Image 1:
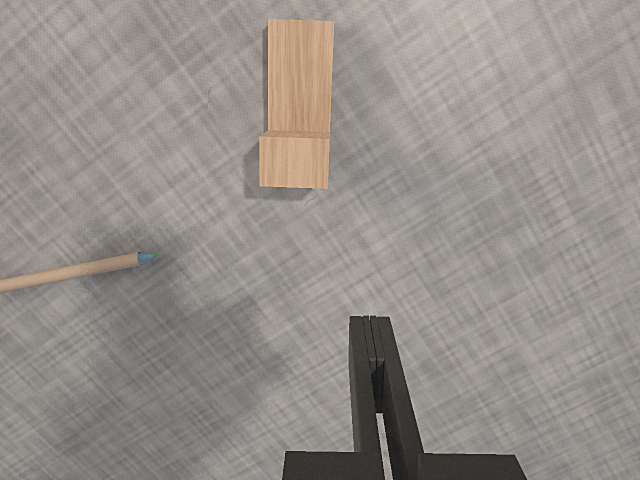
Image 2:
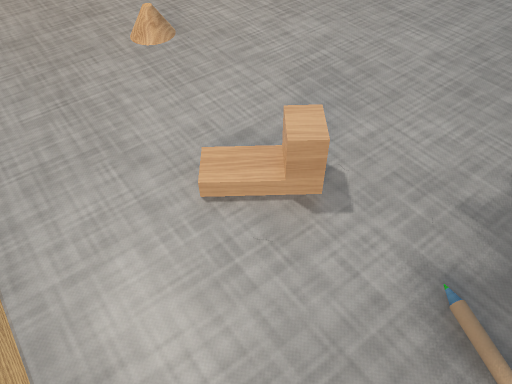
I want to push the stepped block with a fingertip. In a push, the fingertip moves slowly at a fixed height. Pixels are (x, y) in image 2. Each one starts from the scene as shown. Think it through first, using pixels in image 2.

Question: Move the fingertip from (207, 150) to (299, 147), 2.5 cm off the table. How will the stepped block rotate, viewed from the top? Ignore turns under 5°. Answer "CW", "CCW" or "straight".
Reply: Center of mass: (278, 158)
The line of the push goes through the center of mass.
That leaves almost no lever to turn it.
Answer: straight

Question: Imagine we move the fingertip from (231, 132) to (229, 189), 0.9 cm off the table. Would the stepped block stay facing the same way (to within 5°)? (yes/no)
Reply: Center of mass: (278, 158)
Looking along the push, its line passes 3.1 cm right of the center of mass.
Pushing on the right turns it counterclockwise.
Answer: no

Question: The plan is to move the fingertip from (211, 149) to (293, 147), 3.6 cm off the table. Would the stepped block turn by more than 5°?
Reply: Center of mass: (278, 158)
Looking along the push, its line passes 1.2 cm right of the center of mass.
Pushing on the right turns it counterclockwise.
Answer: Yes.

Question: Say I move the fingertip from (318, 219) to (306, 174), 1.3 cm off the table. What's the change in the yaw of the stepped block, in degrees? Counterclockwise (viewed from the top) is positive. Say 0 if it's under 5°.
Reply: Center of mass: (278, 158)
Looking along the push, its line passes 1.6 cm right of the center of mass.
Pushing on the right turns it counterclockwise.
Answer: 10

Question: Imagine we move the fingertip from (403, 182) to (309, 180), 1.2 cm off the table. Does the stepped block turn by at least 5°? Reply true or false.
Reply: Center of mass: (278, 158)
Looking along the push, its line passes 1.4 cm left of the center of mass.
Pushing on the left turns it clockwise.
Answer: true

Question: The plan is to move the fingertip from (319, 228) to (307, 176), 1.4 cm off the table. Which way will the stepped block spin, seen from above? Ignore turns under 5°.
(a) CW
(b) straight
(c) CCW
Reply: Center of mass: (278, 158)
Looking along the push, its line passes 1.7 cm right of the center of mass.
Pushing on the right turns it counterclockwise.
Answer: c

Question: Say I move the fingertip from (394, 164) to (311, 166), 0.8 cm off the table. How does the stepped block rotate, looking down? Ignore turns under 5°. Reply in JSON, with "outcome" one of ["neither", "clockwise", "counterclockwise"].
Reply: Center of mass: (278, 158)
Looking along the push, its line passes 0.1 cm right of the center of mass.
That leaves almost no lever to turn it.
Answer: {"outcome": "neither"}

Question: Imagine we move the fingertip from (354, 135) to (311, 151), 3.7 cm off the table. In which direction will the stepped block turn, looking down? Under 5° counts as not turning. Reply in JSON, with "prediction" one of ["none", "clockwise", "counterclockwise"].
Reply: Center of mass: (278, 158)
Looking along the push, its line passes 2.3 cm left of the center of mass.
Pushing on the left turns it clockwise.
Answer: {"prediction": "clockwise"}
